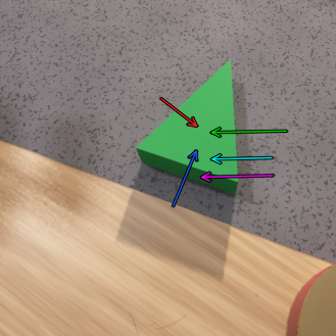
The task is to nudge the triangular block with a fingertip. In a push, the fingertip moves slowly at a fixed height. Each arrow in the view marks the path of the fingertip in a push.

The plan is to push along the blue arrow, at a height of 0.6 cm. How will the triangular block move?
It slides along with almost no turn.
